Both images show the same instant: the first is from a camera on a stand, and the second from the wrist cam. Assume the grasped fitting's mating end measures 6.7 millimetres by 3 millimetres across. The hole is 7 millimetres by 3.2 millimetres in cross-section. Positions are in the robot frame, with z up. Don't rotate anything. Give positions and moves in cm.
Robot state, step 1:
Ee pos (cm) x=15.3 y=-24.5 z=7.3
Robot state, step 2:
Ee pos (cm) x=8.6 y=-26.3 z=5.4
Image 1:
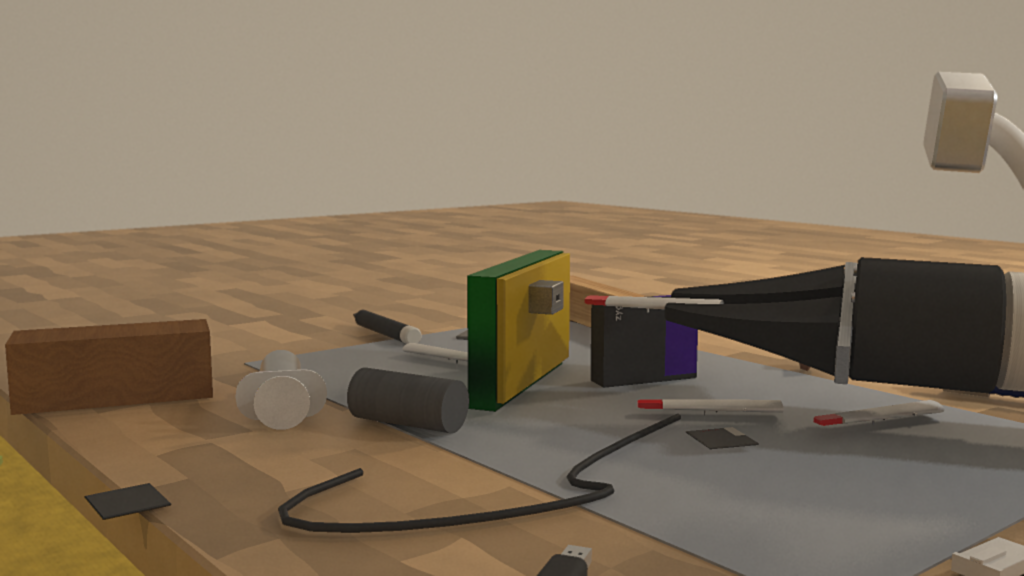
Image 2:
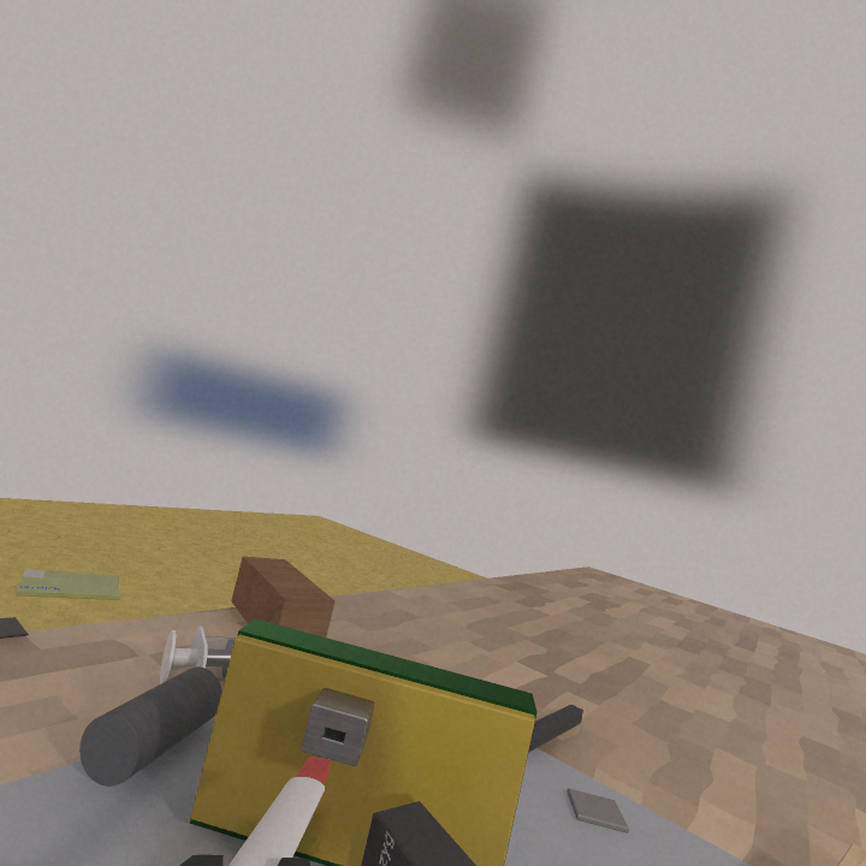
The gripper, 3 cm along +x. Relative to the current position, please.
x=3.0 y=0.0 z=0.0
